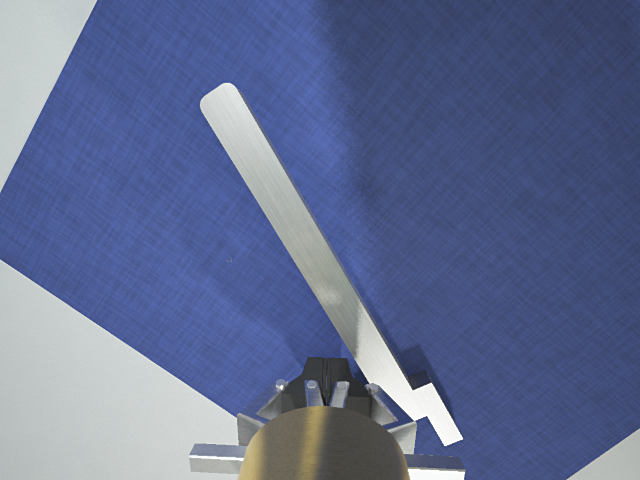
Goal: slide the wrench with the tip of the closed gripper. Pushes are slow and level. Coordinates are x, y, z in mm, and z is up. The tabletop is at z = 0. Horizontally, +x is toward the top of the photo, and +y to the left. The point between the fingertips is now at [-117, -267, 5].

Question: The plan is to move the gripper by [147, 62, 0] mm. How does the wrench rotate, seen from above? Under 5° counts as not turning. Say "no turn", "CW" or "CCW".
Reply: no turn
